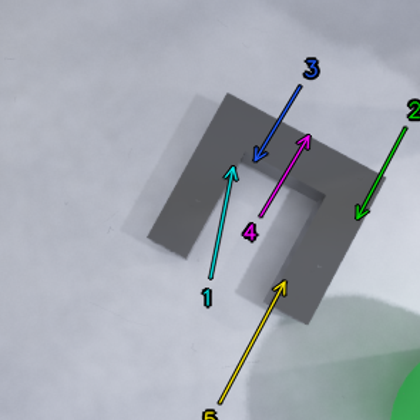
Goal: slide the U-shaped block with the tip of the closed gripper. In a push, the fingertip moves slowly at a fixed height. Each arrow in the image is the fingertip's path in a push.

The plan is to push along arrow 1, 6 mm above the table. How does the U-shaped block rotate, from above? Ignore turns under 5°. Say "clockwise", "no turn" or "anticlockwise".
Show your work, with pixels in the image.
The push goes from [210, 278] to [233, 167].
In the image, it goes mostly up.
The center of mass is at [270, 199].
The push's line passes left of the center of mass.
Pushing up, left of the center of mass, turns it clockwise.
Answer: clockwise
